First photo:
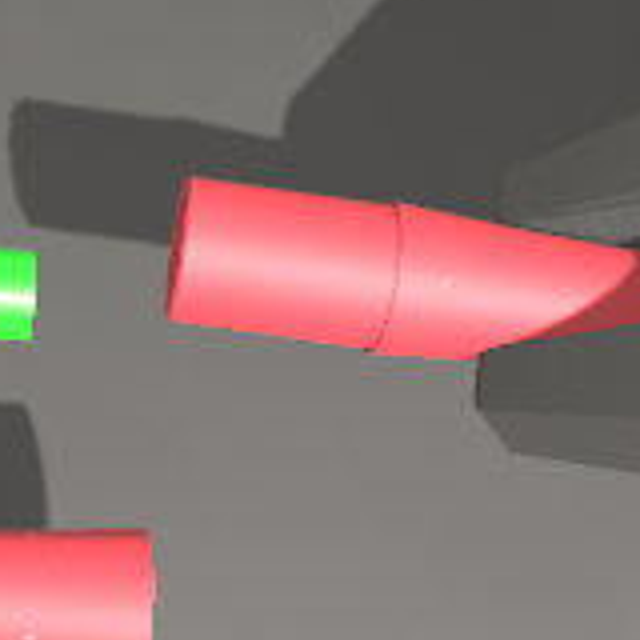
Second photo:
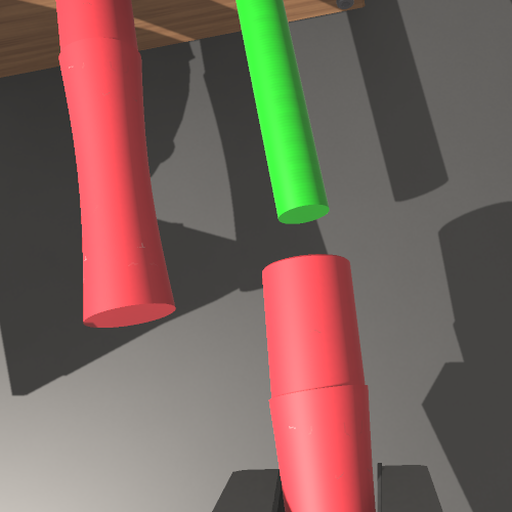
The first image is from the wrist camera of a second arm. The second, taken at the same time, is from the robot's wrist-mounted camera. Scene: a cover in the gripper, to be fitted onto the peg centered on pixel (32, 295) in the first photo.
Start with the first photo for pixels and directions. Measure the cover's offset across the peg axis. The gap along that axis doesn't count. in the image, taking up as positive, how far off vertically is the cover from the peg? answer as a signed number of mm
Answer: +6.2 mm

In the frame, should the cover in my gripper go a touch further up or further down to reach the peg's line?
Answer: down

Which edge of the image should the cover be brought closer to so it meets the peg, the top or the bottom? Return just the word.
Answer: bottom

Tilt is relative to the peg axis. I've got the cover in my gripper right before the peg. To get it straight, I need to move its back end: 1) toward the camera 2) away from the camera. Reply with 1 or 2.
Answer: 2

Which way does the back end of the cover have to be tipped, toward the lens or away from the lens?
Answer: Away from the lens

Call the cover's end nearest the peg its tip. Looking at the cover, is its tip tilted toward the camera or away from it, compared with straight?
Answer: away

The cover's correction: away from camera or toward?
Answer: Away from the camera.

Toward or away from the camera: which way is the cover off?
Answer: Toward the camera

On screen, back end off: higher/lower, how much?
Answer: Lower, 4°

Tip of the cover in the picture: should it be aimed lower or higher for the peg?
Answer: lower

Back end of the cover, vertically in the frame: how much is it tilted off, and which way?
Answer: 4°, down
